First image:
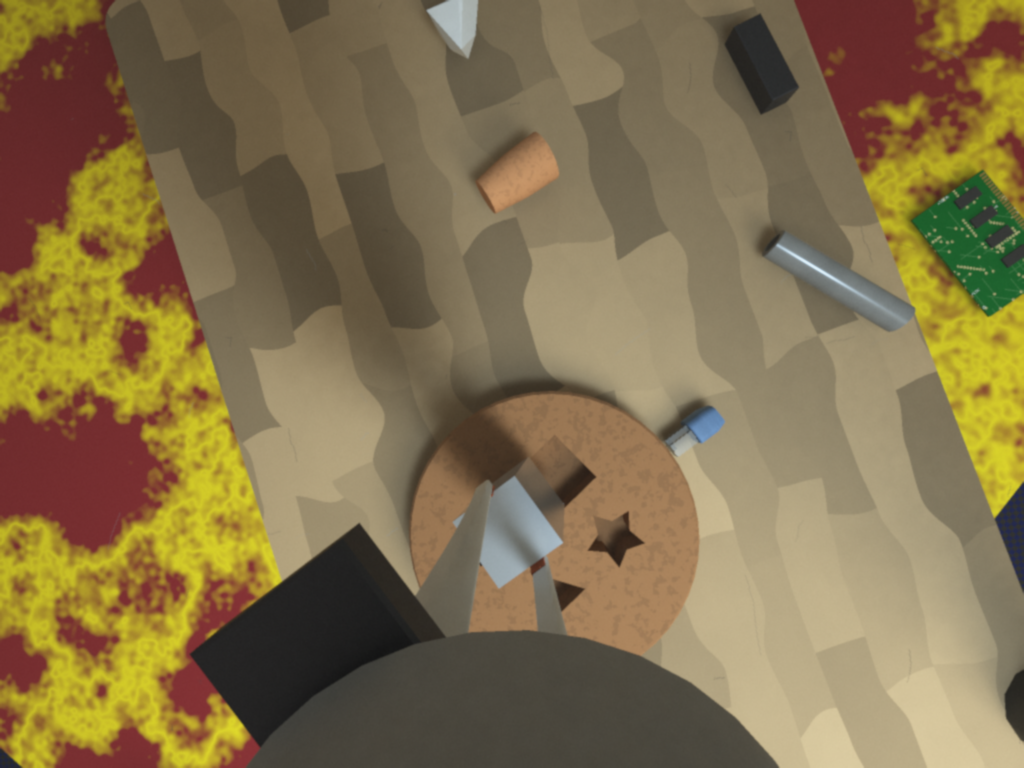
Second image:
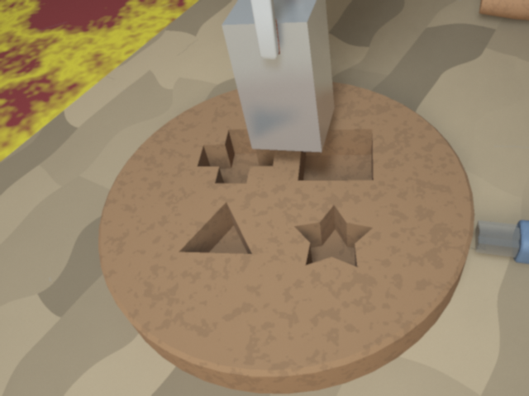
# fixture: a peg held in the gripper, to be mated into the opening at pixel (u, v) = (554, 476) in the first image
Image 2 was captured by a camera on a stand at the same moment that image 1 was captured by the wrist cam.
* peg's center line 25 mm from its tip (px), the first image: (517, 509)

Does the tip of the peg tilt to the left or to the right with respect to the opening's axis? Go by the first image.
right

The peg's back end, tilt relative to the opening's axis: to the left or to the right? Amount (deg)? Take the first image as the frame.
4.2 deg left
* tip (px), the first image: (522, 497)
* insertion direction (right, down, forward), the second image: [0.14, 0.64, 0.75]
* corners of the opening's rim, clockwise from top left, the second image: (303, 130), (372, 128), (373, 180), (297, 180)
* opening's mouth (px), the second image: (336, 153)
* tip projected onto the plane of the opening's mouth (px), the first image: (523, 492)

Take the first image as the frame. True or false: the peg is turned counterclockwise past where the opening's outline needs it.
False

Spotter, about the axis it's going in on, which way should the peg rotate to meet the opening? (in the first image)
Counterclockwise

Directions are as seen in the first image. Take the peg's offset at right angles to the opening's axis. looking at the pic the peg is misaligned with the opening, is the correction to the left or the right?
to the right

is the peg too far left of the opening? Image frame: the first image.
yes
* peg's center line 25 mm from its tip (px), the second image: (286, 81)
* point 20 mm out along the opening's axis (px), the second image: (334, 121)

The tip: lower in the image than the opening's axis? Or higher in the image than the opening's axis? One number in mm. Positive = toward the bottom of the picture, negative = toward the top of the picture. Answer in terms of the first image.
9.4

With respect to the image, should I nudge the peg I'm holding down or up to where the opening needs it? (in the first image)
up
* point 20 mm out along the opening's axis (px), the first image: (556, 484)
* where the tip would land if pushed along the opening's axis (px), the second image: (296, 146)
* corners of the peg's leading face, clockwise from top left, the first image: (482, 490), (528, 456), (564, 505), (517, 539)
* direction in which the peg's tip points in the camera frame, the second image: [0.17, 0.69, 0.70]
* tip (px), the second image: (294, 127)

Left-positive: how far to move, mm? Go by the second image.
-18.2 mm

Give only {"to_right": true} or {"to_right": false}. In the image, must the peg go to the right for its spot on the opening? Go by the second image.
{"to_right": true}

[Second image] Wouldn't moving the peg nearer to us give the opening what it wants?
Yes

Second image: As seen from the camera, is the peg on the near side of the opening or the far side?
far
